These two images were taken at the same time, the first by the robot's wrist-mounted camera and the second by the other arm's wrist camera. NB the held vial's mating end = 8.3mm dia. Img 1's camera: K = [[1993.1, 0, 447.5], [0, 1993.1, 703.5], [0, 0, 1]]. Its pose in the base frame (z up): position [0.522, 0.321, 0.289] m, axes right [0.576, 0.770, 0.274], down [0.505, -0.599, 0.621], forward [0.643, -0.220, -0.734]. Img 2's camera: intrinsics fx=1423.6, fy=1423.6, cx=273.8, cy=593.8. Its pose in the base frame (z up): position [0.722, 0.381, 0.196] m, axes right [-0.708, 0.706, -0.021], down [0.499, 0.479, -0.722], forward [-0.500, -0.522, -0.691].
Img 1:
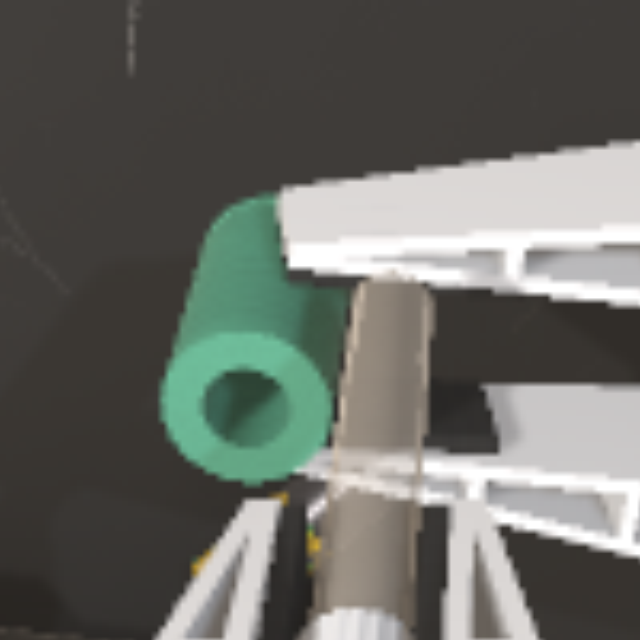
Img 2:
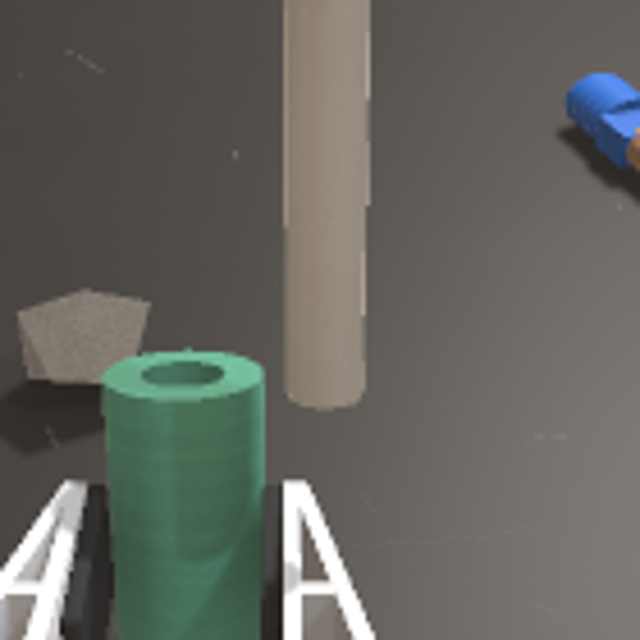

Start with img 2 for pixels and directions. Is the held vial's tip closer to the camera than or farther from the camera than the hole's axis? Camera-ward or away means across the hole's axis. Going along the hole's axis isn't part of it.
closer
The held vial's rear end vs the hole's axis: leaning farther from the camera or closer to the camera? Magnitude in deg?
0.0°
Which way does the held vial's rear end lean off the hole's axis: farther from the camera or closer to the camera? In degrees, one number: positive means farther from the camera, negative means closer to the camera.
0.0
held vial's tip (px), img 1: (393,302)
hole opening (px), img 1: (246,408)
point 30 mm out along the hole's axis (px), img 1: (214,556)
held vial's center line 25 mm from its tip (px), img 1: (381,418)
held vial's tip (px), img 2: (324,397)
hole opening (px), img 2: (182,374)
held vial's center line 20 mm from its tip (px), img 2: (325,205)
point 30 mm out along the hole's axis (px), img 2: (172,103)
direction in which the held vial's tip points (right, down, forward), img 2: [0.01, 0.90, 0.44]
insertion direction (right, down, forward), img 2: [0.01, 0.90, 0.44]
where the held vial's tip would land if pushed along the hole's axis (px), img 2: (323,414)
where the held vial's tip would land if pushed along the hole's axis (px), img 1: (394,294)
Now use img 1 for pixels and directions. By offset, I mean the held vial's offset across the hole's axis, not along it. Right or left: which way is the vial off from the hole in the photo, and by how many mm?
Right, 13.8 mm
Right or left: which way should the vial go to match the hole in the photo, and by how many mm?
Left, 13.8 mm
